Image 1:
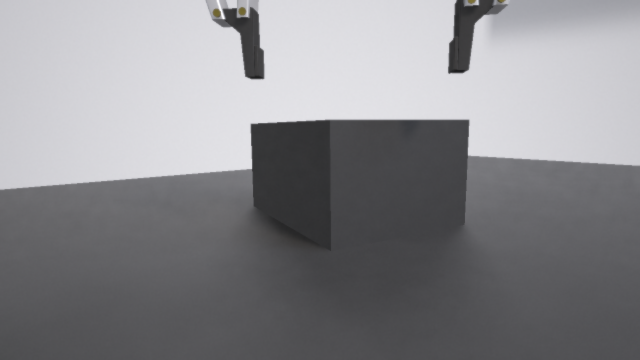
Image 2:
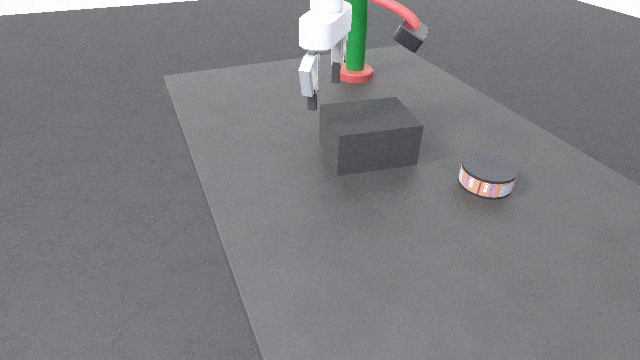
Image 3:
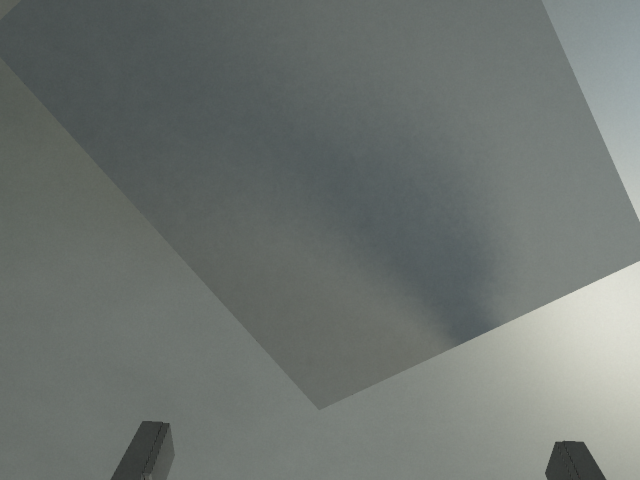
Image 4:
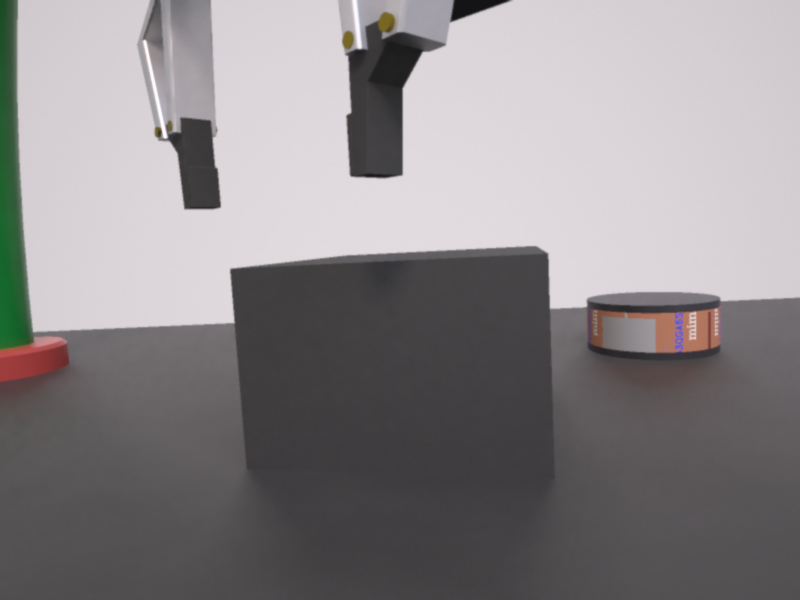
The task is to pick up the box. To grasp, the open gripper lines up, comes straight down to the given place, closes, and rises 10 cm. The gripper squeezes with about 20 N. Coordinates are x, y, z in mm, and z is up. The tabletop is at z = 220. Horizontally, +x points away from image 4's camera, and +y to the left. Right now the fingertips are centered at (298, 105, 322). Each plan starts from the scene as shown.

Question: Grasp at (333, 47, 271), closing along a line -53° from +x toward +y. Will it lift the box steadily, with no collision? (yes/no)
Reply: no

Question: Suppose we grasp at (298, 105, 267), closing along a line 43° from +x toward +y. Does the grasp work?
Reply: No
